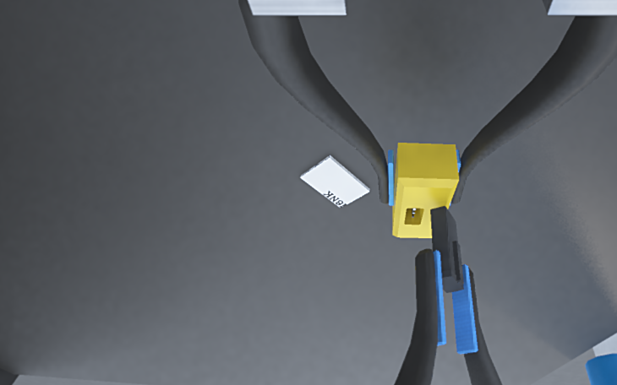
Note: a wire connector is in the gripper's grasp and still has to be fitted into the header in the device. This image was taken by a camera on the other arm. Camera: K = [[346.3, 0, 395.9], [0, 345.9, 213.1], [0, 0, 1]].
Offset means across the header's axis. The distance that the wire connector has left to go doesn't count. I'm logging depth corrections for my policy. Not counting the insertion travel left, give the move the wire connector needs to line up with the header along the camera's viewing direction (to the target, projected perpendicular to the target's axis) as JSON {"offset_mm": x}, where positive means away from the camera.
{"offset_mm": 5.5}
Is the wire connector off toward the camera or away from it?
toward
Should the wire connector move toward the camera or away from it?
away
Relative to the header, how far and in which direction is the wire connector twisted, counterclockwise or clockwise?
It's twisted 28° counterclockwise.
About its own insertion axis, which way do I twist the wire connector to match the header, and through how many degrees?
Clockwise, through 28 degrees.
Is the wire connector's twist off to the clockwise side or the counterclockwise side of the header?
counterclockwise
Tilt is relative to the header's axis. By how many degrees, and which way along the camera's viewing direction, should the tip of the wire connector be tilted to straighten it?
3° toward the camera
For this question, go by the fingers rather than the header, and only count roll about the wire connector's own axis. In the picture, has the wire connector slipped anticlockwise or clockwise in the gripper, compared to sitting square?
clockwise
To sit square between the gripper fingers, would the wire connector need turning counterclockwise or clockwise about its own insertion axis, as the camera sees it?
Counterclockwise
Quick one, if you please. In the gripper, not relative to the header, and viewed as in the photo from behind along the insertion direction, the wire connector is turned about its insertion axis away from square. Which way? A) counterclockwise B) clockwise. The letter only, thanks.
B
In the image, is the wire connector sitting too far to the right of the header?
Yes
